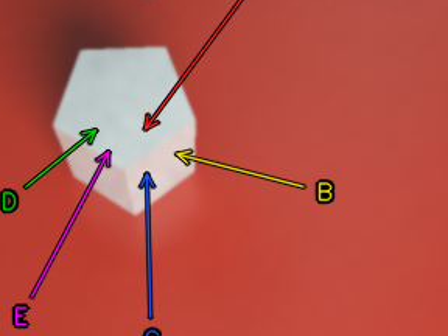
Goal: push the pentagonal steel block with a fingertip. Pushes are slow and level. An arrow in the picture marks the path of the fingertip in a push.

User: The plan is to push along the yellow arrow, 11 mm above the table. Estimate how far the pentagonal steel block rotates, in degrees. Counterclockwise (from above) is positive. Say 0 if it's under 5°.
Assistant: 0
